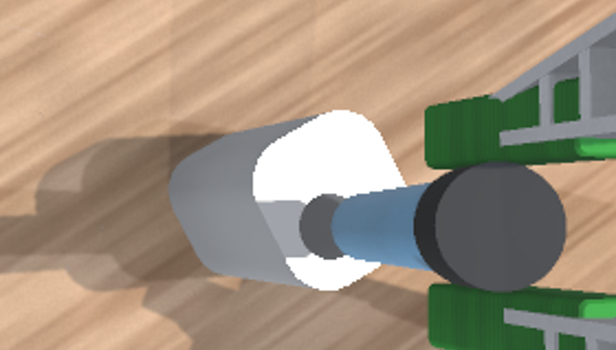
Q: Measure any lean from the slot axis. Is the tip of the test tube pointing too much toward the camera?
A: No
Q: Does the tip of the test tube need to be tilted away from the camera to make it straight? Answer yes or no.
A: no
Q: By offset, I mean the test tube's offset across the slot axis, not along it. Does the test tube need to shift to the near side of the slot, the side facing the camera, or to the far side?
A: near
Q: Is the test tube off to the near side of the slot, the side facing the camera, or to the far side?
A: far
